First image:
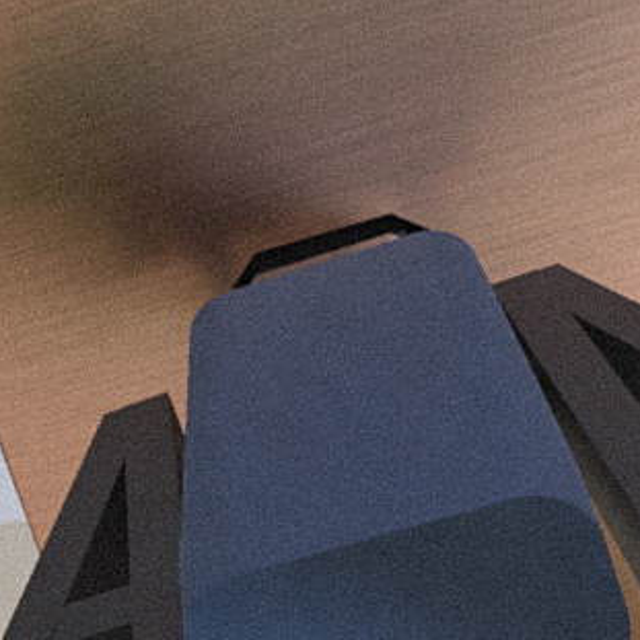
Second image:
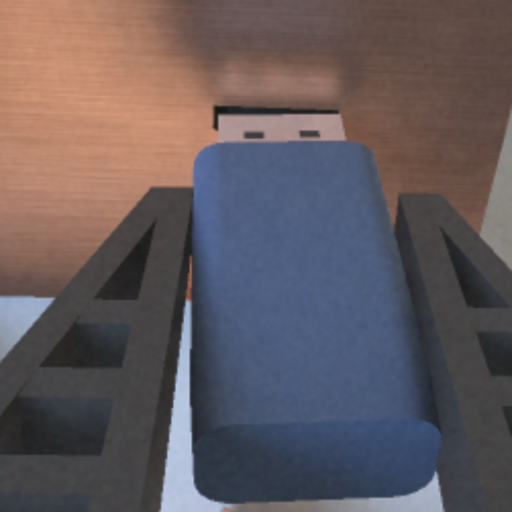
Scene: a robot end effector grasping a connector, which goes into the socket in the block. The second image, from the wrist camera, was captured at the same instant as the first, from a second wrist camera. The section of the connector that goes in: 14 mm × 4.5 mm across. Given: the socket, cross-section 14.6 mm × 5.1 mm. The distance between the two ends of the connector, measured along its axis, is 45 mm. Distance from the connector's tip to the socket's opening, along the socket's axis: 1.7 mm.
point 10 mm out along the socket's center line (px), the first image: (348, 314)
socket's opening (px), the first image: (332, 264)
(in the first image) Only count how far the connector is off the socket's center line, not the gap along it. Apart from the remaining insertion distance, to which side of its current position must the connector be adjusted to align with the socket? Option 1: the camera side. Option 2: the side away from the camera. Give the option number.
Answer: 1
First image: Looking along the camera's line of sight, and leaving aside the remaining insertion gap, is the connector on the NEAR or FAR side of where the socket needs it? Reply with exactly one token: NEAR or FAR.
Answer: FAR
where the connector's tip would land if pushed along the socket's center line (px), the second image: (278, 121)
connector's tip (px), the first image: (332, 282)
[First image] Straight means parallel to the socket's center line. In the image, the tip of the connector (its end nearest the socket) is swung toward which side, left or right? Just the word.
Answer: right
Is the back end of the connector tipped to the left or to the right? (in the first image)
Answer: left
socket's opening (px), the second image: (274, 126)
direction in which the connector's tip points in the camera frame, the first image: [0.10, -0.26, 0.96]
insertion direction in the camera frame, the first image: [0.07, -0.25, 0.96]
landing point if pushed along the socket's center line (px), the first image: (329, 274)
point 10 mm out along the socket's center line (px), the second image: (277, 177)
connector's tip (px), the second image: (278, 129)
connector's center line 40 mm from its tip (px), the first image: (391, 573)
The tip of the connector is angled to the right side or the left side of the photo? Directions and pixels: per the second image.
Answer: It is angled to the left side.
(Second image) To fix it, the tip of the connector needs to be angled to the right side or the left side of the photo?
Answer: It needs to be angled to the right side.
